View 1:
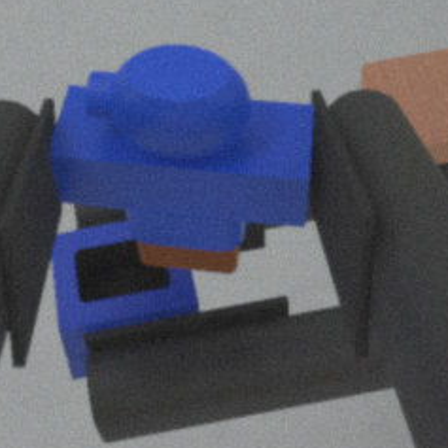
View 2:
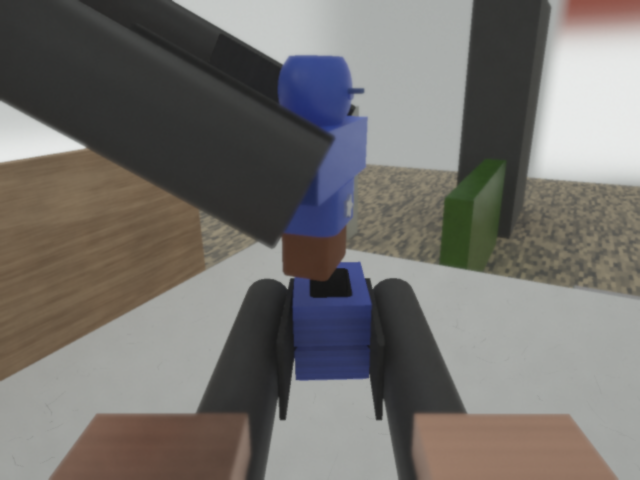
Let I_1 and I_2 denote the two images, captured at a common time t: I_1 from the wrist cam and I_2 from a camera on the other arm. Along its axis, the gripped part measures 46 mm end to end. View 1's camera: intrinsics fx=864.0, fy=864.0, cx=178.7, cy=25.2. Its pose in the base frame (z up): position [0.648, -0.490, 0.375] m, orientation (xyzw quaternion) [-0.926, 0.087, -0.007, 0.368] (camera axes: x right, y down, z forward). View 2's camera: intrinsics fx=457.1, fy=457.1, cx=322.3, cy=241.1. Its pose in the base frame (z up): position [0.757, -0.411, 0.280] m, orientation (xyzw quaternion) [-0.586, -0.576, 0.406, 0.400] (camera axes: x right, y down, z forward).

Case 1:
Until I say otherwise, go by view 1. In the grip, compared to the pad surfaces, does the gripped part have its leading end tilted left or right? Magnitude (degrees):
right, 2.1°

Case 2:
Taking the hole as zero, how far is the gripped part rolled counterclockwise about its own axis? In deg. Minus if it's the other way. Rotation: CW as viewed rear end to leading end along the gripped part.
-19.6

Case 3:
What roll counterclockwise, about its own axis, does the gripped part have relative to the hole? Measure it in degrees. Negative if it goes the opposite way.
-19.6

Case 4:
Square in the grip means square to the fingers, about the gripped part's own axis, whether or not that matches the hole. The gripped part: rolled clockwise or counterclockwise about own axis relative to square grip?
clockwise

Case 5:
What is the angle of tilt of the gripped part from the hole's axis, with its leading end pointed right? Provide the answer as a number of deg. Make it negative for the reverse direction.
2.0

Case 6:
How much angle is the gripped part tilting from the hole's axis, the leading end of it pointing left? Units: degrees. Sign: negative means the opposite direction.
-2.0

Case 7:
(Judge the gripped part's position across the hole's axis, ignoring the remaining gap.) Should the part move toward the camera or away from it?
away

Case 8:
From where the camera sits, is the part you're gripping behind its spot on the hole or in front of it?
In front

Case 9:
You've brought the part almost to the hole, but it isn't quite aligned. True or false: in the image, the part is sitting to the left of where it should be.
False

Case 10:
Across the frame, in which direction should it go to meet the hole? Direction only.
left

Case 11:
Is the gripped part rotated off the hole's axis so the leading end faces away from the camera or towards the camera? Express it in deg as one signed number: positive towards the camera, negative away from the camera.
0.8
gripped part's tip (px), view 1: (192, 243)
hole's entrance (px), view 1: (121, 268)
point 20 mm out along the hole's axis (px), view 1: (113, 211)
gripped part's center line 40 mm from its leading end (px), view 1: (179, 100)
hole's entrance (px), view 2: (329, 282)
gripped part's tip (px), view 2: (315, 264)
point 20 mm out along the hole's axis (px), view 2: (329, 213)
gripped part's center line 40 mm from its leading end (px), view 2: (316, 88)
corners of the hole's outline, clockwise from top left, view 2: (309, 268), (347, 268), (353, 297), (309, 298)
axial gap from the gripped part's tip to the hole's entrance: 11.4 mm
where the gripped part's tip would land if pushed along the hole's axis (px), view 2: (316, 306)
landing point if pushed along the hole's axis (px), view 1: (193, 274)
